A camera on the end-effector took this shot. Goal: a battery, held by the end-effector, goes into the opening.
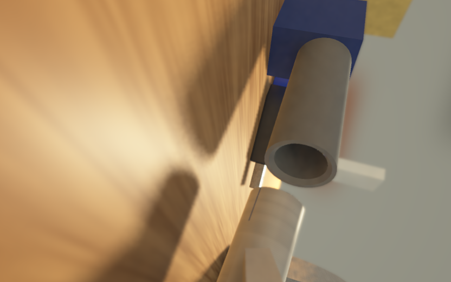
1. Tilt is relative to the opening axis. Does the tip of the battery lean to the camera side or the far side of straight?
It leans to the camera side, by 6.5°.

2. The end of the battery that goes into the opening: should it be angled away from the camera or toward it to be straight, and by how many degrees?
Away from the camera, 6.5°

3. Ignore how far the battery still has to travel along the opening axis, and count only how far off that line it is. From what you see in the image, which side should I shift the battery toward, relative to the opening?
The right

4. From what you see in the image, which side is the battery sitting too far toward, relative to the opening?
The left

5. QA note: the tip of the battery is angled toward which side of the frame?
Right

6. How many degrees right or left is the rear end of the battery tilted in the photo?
3.0° left.

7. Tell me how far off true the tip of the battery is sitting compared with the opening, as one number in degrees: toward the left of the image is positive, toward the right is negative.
-3.0°
